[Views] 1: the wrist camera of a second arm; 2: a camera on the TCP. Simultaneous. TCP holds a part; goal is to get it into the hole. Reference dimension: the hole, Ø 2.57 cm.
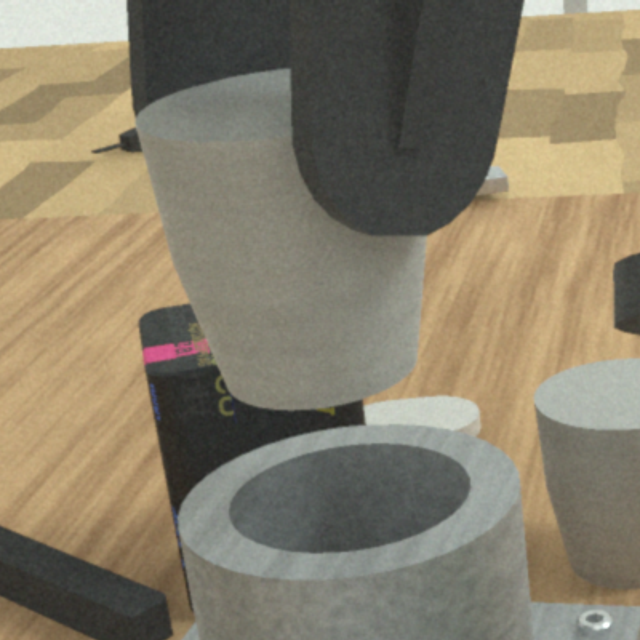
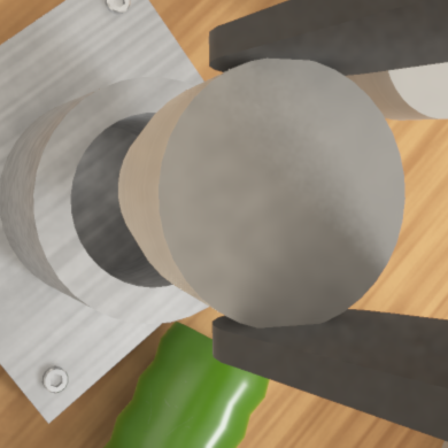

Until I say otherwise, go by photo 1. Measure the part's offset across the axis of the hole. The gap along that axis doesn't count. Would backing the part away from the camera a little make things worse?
Yes
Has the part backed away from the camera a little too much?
Yes
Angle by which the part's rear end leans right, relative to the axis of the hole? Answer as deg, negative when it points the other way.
-1
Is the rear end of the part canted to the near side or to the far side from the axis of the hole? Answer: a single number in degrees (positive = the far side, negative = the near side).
-2
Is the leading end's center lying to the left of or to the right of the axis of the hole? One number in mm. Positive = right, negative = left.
-1.1
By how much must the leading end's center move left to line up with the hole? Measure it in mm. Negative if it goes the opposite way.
-1.1
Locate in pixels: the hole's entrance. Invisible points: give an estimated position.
(350, 494)
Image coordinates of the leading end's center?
(322, 368)
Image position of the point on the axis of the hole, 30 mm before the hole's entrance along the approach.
(313, 222)
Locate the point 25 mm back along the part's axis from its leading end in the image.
(282, 131)
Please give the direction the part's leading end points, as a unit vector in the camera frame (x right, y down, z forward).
[0.09, 0.89, 0.44]
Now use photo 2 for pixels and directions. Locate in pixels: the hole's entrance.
(156, 199)
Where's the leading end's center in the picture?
(191, 188)
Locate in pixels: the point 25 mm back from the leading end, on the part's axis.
(275, 192)
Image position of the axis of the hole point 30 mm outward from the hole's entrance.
(246, 203)
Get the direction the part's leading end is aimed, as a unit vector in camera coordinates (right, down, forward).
[-0.33, 0.02, 0.94]
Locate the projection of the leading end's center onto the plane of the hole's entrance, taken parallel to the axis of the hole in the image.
(154, 188)
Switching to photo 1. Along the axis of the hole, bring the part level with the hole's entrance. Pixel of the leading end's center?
(339, 490)
